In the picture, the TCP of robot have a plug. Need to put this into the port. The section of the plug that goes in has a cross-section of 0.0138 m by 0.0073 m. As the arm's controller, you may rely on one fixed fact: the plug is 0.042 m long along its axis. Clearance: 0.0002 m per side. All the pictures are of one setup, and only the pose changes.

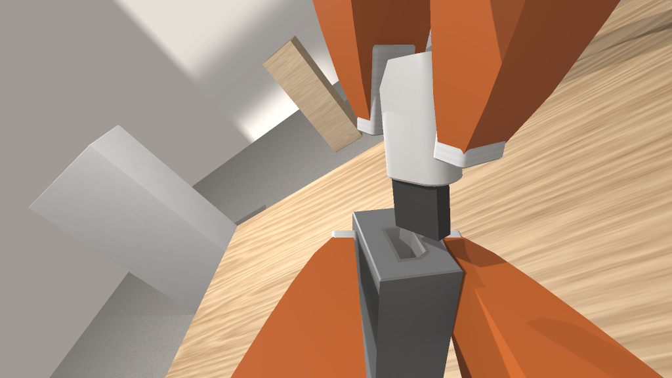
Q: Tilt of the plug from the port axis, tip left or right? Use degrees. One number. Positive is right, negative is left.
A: +8
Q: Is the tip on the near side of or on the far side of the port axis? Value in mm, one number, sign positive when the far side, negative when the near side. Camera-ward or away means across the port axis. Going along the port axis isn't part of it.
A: -2.2

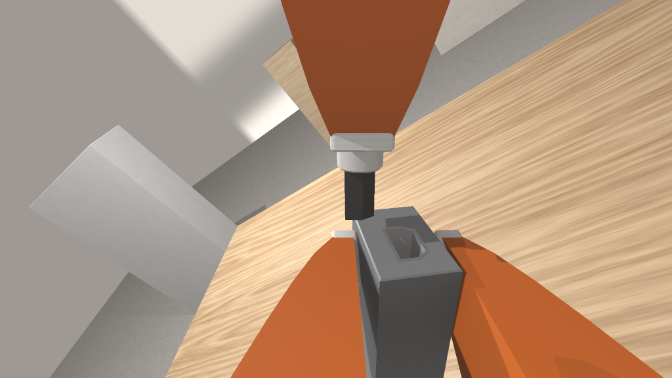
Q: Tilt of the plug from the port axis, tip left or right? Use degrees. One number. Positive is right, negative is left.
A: 0
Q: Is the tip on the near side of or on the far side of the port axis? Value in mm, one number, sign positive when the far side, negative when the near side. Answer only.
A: +1.5

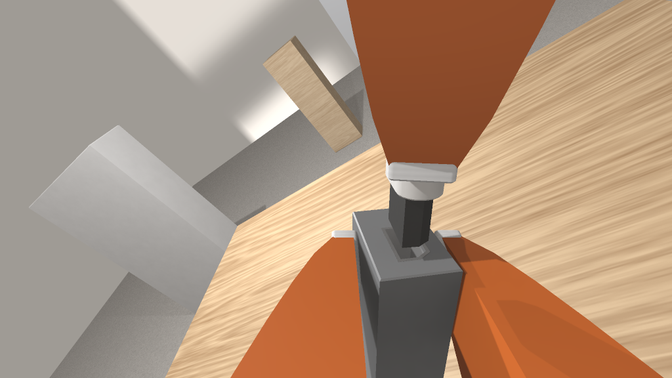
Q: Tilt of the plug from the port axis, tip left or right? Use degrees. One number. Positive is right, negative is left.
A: 0
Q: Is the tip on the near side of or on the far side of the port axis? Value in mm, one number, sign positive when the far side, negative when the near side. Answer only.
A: -2.0

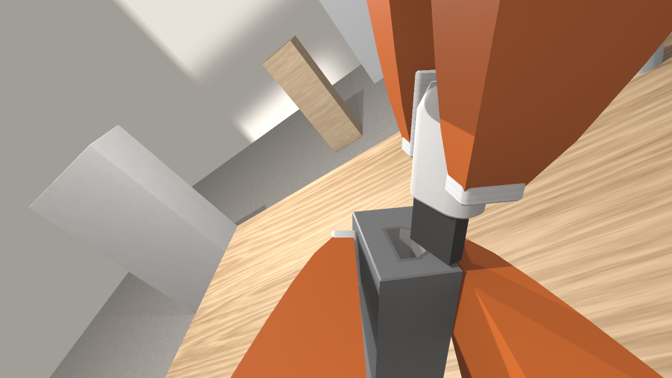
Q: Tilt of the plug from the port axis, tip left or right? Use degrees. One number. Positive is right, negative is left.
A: 0
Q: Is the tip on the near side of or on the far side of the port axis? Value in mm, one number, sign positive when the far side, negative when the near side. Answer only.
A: -1.0

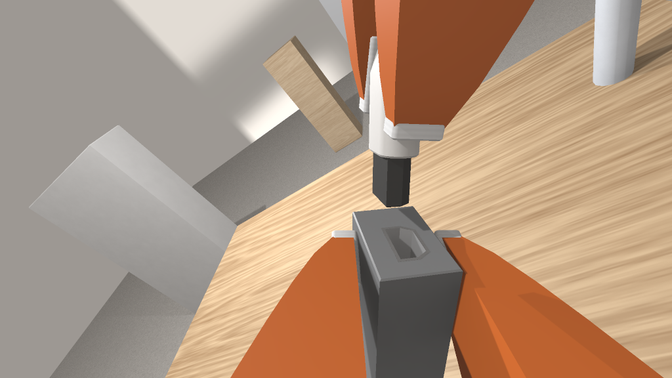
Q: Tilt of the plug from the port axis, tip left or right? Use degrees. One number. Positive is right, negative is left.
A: +1
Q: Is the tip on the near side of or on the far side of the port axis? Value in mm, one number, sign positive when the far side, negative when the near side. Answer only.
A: +9.9

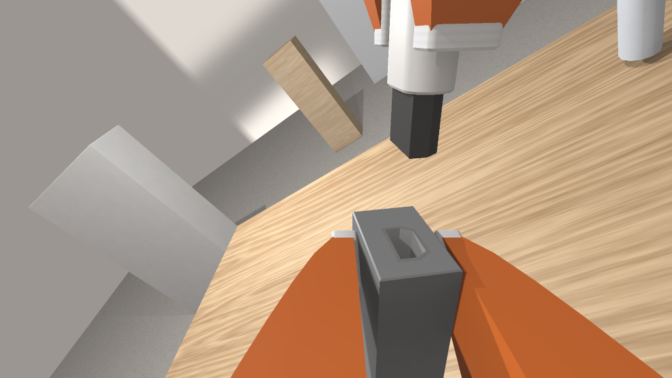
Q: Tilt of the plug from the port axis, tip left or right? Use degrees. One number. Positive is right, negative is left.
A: 0
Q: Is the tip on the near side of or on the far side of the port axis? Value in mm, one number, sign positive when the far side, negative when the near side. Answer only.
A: 0.0

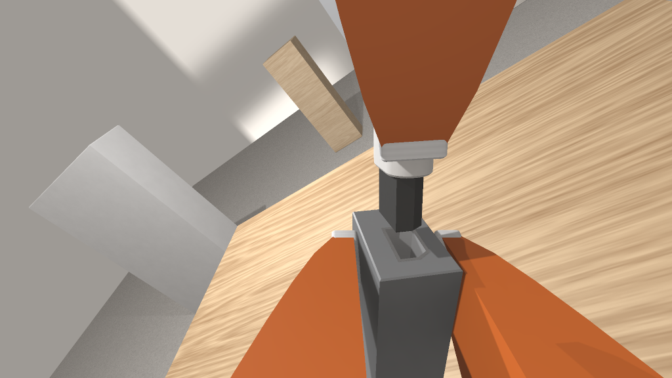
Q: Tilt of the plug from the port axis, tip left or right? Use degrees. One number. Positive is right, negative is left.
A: +3
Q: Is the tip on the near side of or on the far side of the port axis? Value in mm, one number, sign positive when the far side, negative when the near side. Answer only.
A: -2.3

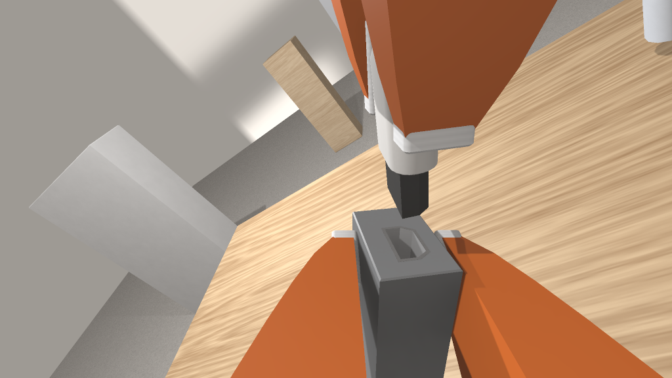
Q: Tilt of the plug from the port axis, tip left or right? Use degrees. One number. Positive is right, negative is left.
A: +5
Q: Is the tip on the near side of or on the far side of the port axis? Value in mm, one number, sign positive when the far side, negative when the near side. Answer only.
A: +1.6
